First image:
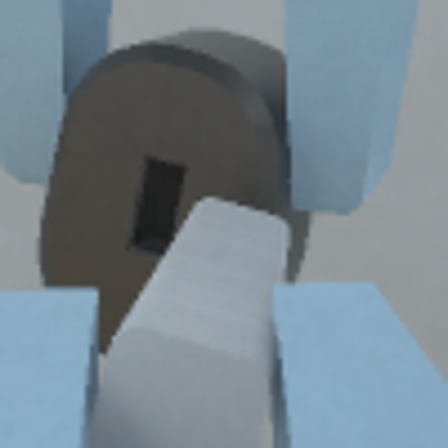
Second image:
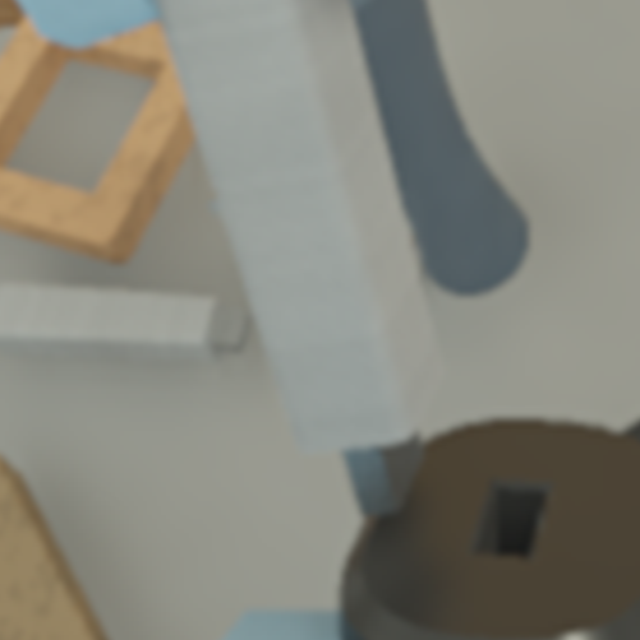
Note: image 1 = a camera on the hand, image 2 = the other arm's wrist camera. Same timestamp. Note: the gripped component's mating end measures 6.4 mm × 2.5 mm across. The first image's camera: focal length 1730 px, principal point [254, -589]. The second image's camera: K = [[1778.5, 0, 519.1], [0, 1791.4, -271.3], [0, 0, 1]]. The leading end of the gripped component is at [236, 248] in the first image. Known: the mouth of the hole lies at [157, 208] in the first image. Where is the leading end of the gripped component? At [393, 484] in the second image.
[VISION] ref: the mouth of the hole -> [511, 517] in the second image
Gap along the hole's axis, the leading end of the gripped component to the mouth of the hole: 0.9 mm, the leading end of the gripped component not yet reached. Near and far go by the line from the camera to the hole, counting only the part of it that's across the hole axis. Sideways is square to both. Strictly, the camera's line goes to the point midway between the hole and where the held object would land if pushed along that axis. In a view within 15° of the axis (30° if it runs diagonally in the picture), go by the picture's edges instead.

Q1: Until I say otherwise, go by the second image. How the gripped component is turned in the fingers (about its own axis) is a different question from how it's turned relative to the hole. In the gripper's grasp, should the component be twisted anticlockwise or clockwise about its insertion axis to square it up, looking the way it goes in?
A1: Anticlockwise

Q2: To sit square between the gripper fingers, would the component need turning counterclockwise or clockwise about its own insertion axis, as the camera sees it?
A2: Counterclockwise

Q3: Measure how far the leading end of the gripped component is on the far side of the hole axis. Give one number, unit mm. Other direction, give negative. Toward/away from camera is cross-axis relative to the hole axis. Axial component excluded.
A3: 3

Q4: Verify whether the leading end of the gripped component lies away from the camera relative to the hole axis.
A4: yes

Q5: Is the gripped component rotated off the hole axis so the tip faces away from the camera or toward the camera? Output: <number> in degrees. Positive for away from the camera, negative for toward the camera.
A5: -1

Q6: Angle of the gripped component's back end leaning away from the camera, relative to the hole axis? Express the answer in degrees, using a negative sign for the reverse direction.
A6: 1

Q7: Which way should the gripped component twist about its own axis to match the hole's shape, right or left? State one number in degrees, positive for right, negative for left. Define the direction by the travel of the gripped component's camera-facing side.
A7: 3

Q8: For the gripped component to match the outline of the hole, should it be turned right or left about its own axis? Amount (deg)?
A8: right, 3°

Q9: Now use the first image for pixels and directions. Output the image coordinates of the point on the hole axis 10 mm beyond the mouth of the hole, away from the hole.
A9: [114, 231]

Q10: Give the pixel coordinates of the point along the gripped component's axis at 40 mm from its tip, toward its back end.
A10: [186, 399]

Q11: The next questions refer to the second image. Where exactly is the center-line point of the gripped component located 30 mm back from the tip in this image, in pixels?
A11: [265, 38]

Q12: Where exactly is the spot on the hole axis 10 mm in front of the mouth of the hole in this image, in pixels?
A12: [507, 365]

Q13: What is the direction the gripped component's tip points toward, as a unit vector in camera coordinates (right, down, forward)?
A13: [0.25, 0.96, 0.14]

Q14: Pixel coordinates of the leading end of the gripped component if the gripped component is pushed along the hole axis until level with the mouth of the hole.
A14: [394, 498]

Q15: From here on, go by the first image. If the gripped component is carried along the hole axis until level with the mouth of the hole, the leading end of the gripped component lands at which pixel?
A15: [239, 246]
